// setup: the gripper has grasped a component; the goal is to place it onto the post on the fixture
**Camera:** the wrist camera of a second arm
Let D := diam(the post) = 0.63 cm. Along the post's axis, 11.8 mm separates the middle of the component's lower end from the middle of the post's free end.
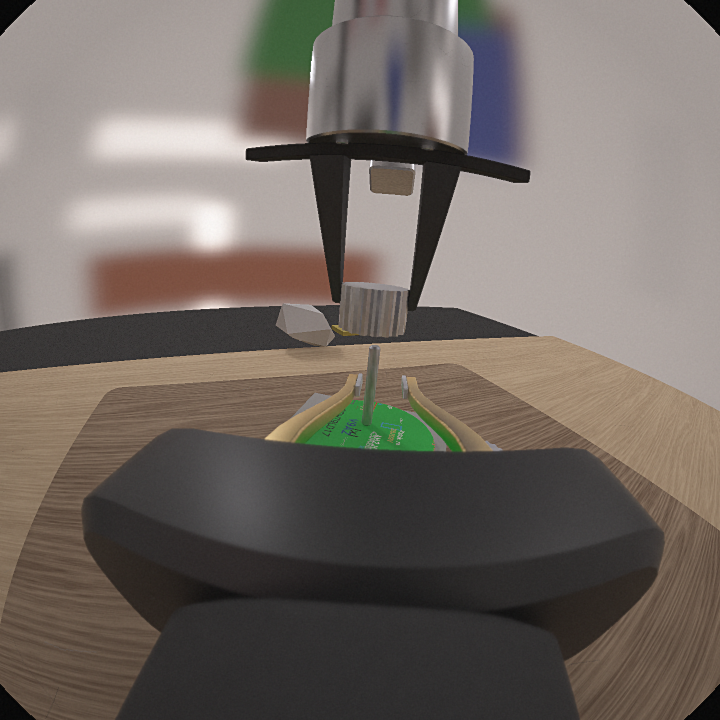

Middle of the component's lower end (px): (371, 328)
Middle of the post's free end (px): (375, 345)
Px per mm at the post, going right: 1.8
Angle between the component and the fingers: 12 degrees
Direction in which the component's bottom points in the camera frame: [-0.09, 0.94, 0.34]
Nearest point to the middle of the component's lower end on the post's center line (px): (377, 324)
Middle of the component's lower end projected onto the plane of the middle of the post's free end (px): (369, 350)
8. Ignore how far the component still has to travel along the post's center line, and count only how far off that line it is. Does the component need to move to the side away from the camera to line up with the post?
Yes
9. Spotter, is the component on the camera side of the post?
Yes
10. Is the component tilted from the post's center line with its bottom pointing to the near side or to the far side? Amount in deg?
0 degrees
